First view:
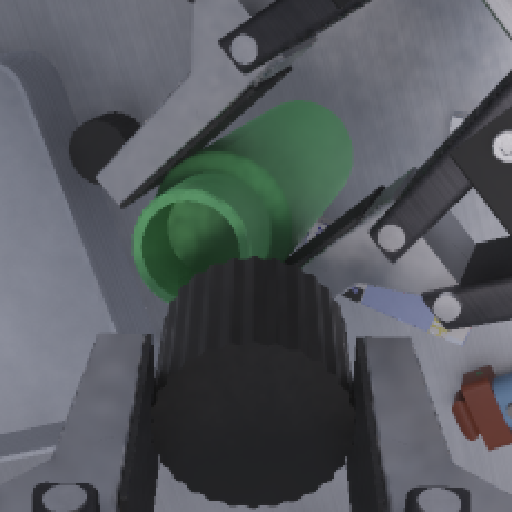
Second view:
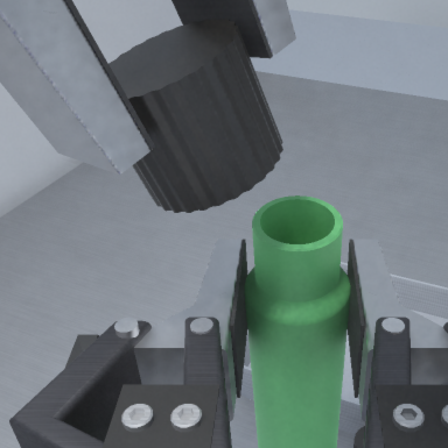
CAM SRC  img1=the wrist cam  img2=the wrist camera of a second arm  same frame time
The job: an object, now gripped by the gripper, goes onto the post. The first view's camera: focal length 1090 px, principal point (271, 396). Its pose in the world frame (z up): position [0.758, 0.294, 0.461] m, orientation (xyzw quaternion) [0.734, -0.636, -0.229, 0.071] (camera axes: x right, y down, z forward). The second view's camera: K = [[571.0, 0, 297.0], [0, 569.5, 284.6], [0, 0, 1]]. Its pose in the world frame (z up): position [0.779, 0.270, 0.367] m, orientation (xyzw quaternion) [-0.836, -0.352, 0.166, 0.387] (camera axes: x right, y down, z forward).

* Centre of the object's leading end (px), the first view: (254, 338)
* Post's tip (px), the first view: (190, 251)
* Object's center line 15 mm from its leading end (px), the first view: (253, 395)
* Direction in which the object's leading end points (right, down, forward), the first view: [-0.01, -0.58, 0.81]
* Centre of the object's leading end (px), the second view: (216, 167)
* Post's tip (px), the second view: (297, 220)
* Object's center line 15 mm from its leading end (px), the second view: (182, 98)
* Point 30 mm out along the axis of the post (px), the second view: (297, 93)
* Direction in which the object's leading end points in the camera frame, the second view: [0.32, 0.69, 0.66]
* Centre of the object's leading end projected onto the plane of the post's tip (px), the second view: (224, 237)
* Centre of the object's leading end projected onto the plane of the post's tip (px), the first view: (277, 305)
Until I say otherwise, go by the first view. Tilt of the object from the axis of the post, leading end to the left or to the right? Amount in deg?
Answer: 12° left
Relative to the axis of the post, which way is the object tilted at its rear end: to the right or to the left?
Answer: Right
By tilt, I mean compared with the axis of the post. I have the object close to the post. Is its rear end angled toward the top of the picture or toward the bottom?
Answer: Bottom
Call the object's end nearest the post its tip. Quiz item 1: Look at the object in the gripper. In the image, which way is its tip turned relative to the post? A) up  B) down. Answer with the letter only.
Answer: A
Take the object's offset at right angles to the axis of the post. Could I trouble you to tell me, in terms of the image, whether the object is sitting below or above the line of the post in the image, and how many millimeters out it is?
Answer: Below, 8 mm
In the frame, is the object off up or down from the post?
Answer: down
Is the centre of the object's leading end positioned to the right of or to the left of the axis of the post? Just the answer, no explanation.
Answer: Right
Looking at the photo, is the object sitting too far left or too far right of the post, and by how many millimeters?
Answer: Too far right, 15 mm
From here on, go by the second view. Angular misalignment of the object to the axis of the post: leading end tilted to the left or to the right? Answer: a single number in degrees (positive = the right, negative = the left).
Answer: 18
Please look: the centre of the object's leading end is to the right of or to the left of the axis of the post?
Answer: Left
